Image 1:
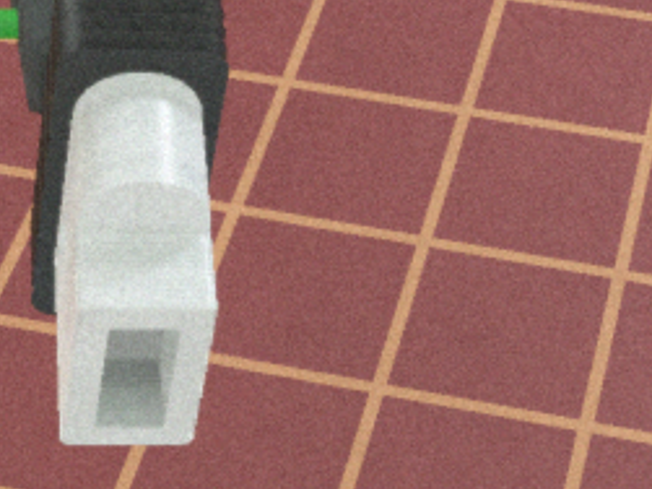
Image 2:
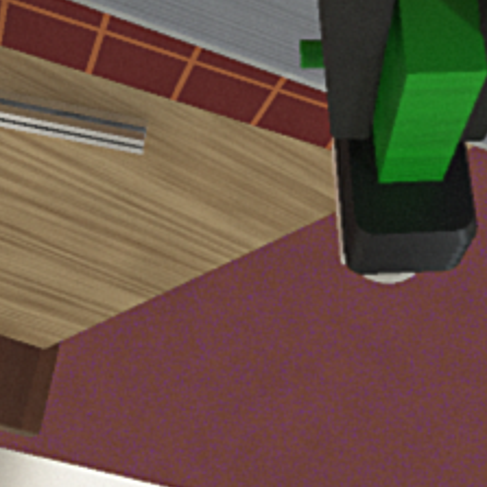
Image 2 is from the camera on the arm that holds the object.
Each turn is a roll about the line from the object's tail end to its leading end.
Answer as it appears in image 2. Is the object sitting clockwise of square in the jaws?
No
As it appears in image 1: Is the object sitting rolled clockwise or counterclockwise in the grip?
Clockwise
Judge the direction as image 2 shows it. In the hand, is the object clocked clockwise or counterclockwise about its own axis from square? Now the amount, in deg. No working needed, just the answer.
Counterclockwise, 5°
